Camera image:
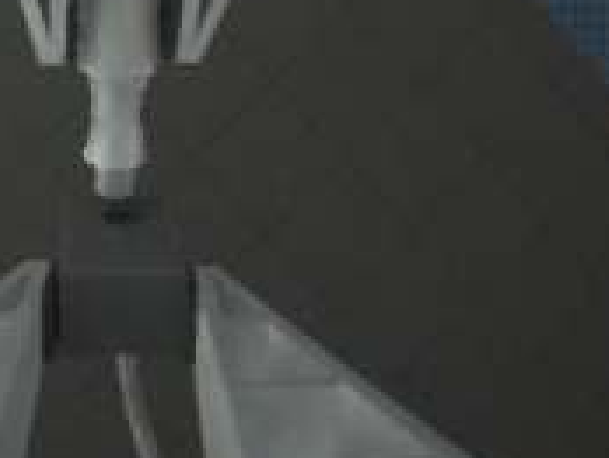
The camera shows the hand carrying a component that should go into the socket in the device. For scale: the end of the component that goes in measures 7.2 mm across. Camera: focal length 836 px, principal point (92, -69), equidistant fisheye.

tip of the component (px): (114, 189)
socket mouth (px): (124, 216)
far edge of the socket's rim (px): (124, 208)
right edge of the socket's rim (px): (147, 216)
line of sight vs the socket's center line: 68°
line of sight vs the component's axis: 62°
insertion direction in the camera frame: [-0.02, 1.00, 0.04]
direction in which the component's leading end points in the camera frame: [-0.02, 0.98, 0.18]
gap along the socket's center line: 3 mm
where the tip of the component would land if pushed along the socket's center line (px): (113, 204)

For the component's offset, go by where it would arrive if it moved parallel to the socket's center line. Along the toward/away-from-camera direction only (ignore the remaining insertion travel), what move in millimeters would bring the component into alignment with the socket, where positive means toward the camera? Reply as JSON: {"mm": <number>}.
{"mm": 6}

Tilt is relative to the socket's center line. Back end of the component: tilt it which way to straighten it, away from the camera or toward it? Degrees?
Away from the camera, 8°

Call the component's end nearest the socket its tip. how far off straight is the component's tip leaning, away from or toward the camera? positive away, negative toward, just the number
+8°
